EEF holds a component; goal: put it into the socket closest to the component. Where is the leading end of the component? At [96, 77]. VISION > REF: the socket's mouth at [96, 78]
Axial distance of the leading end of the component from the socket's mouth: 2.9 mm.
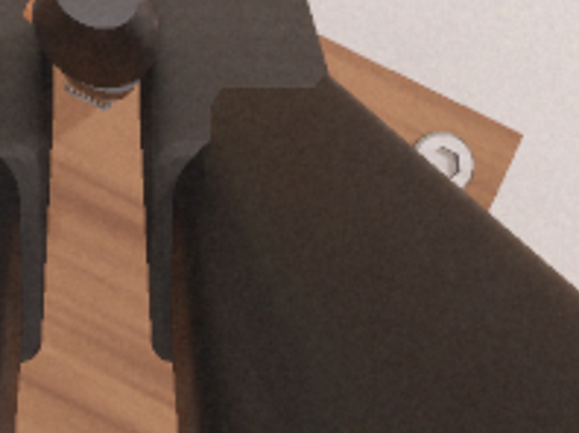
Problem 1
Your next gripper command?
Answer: It's lined up and straight, so push it straight in.
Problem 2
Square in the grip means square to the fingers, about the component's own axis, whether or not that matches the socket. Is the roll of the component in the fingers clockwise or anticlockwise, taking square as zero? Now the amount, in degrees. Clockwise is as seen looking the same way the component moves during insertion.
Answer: 26.3° clockwise
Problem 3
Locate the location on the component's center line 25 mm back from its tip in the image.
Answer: [96, 64]
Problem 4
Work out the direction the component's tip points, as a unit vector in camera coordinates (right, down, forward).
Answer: [0.00, 0.11, 0.99]
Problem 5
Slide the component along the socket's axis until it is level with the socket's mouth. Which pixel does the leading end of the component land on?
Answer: [96, 79]
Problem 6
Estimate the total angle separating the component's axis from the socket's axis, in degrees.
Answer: 0.3
